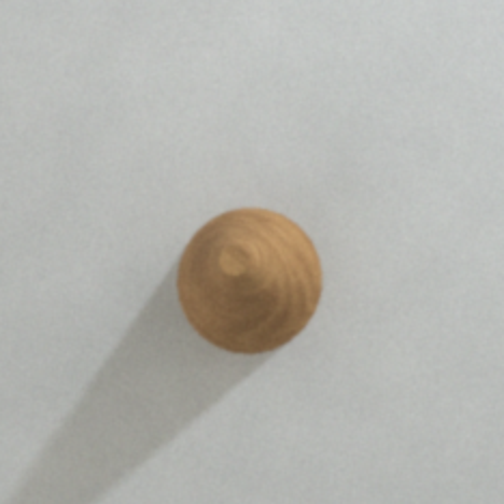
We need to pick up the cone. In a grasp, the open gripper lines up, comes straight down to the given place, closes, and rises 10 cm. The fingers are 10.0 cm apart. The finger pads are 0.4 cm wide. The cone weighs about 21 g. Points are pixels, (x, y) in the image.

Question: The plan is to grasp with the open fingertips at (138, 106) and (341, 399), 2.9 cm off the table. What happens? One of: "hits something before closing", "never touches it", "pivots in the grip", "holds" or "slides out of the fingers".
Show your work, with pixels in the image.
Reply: Way in: clear.
The fingers overlap it by 2.7 cm from their tips.
Width at the pads: 2.4 cm
Once gripped, the pads press on it about 20° from head-on.
Weight: about 21 g
Center of mass: (245, 274), 0.2 cm horizontally from the middle of where it's gripped
The pads can hold that.
Answer: holds
